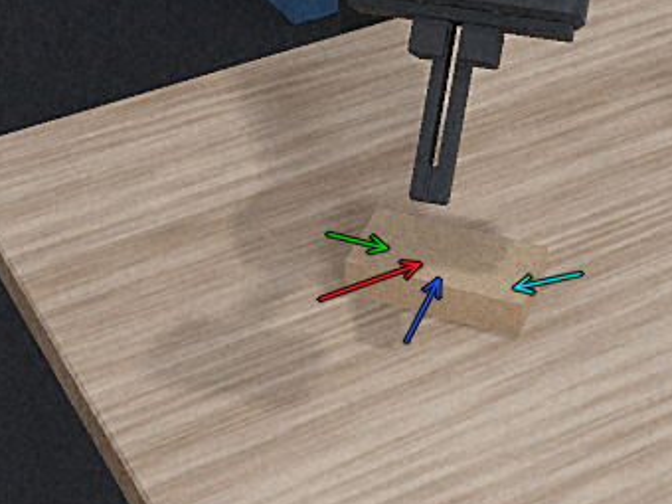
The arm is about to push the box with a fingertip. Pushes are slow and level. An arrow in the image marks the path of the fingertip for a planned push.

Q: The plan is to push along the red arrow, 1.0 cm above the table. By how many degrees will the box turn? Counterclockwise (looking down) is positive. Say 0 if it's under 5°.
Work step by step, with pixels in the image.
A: The push goes from (319, 299) to (418, 264).
In the image, it goes mostly right.
The center of mass is at (445, 270).
The push's line passes above the center of mass.
Pushing right, above the center of mass, turns it clockwise.
Answer: -40
